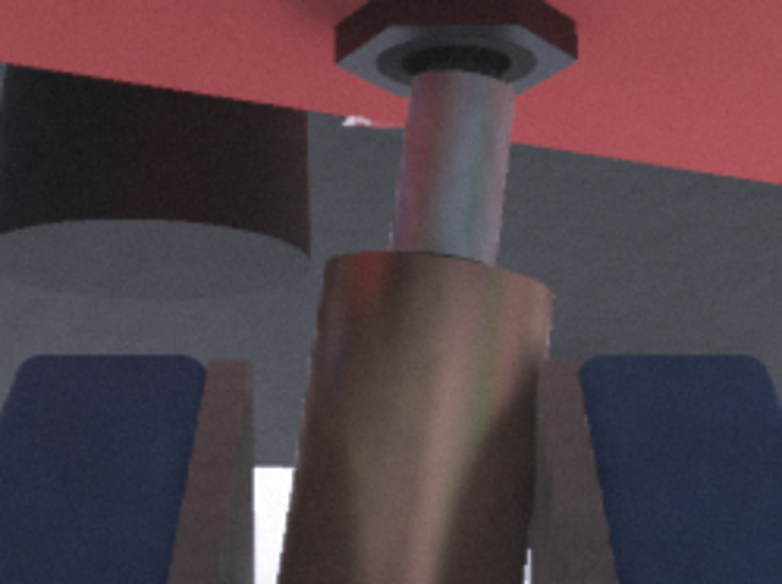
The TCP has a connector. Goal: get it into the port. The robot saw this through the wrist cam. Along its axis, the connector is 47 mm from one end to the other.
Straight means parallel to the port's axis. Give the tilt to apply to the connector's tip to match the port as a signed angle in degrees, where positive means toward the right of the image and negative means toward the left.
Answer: -8°

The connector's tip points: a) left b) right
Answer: b
